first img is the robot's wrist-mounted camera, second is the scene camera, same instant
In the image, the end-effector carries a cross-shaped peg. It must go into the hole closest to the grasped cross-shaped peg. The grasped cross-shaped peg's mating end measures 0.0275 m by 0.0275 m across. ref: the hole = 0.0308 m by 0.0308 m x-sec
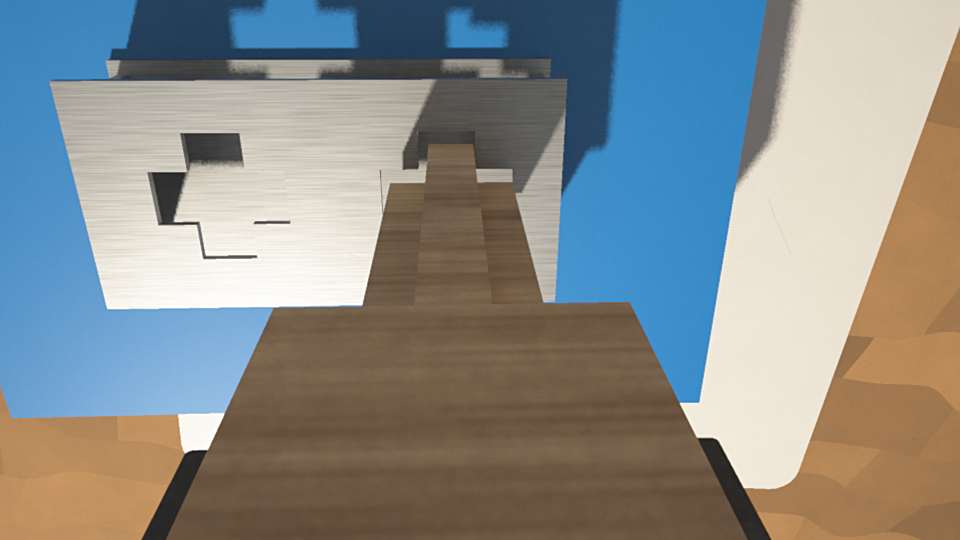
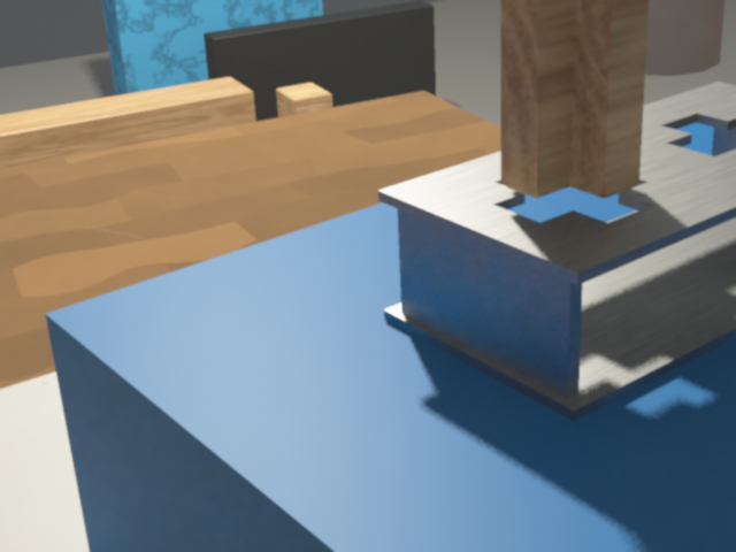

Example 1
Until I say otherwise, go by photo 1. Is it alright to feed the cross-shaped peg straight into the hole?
Yes. It's lined up and straight, so slide it straight in.
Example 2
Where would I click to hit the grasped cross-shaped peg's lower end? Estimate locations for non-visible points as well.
(451, 201)
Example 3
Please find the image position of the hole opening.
(447, 196)
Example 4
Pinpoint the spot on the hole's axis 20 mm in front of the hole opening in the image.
(447, 228)
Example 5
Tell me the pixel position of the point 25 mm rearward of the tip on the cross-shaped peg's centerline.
(452, 244)
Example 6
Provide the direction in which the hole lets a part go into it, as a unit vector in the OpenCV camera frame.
[-0.04, -0.43, 0.90]
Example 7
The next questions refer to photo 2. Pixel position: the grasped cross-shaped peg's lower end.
(568, 177)
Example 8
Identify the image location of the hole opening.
(571, 193)
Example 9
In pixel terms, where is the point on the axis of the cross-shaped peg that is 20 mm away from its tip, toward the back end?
(571, 78)
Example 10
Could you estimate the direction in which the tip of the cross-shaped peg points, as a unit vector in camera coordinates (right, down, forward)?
[0.05, 0.91, 0.42]
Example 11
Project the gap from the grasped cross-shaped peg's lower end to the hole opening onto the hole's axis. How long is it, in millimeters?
3.6 mm
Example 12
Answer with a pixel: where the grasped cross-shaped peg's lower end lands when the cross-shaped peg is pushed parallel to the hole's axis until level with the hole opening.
(568, 194)
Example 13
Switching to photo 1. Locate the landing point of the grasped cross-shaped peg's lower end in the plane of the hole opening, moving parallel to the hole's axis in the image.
(451, 195)
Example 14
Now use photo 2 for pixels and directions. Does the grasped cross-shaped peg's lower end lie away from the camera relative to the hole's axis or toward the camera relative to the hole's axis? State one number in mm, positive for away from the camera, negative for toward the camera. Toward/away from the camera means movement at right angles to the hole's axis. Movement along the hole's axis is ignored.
-0.7
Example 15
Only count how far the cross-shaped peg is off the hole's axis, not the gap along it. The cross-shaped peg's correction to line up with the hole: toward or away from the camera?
Away
